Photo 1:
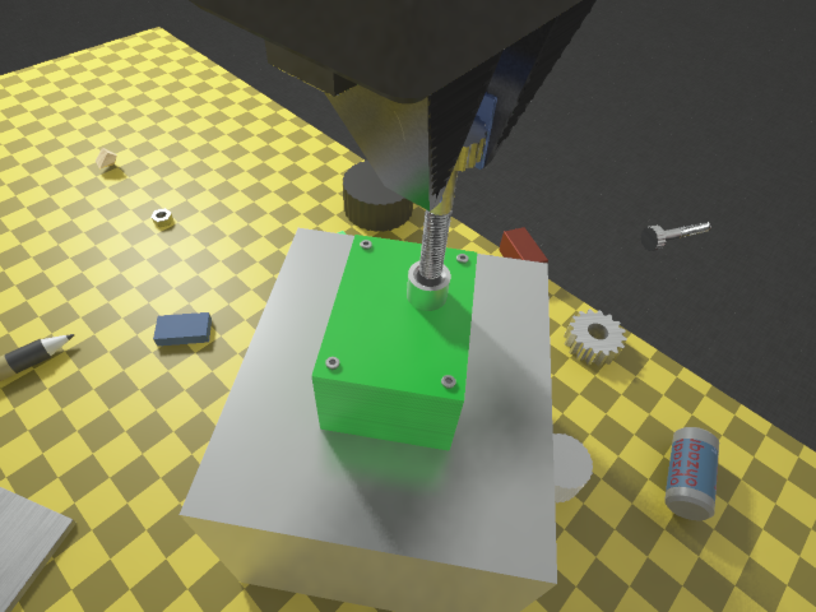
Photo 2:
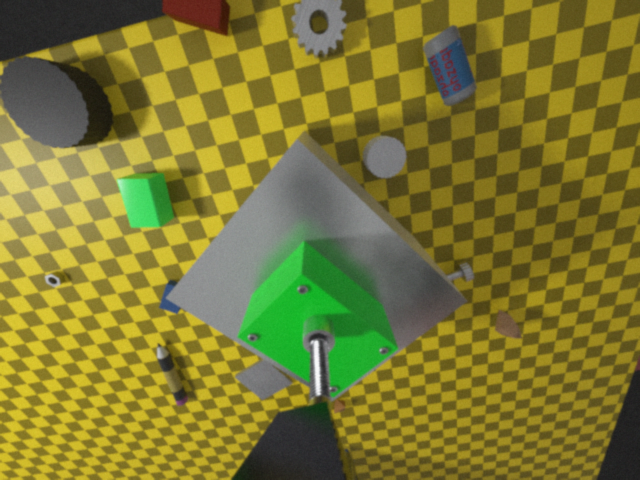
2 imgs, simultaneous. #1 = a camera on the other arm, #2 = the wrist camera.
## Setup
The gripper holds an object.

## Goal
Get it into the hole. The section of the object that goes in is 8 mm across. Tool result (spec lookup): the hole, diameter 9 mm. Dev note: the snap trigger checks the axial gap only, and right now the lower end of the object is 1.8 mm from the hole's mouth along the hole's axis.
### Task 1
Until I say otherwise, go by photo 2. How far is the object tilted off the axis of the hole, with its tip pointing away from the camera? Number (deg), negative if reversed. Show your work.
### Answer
Tip at (318, 345)
20 mm back along its center line: (319, 383)
If it were straight, that would be at (319, 383)
The difference has a component of 0.1 px further from the camera
At about 1.86 px/mm, that's 0.1 / 1.86 = 0.1 mm
Its tail end leans asin(0.1 / 20) = 0° that way
Final answer: 0
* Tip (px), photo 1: (430, 271)
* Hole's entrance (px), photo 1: (429, 274)
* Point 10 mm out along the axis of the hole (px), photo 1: (432, 254)
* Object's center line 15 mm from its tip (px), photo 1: (434, 238)
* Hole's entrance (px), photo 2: (318, 342)
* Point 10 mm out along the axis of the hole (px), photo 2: (319, 359)
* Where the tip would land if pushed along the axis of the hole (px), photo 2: (318, 342)
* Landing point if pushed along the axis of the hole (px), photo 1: (430, 274)
